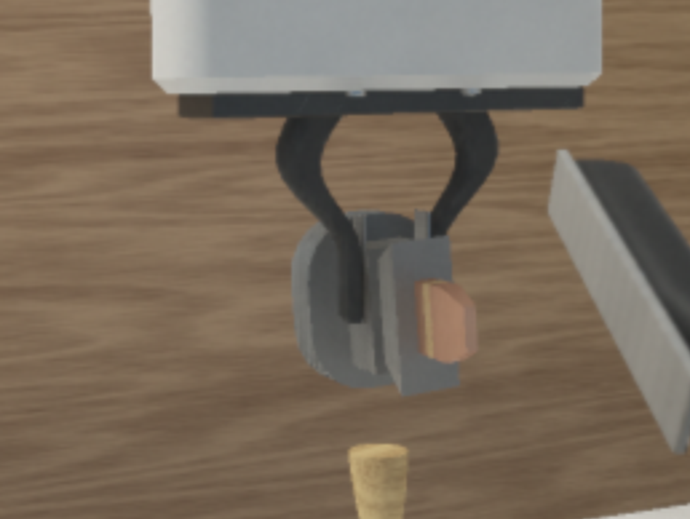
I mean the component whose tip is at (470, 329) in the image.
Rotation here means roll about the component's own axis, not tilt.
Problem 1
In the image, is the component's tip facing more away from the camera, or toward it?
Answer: toward
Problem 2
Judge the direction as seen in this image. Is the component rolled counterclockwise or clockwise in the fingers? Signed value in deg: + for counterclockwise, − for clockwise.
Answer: 4
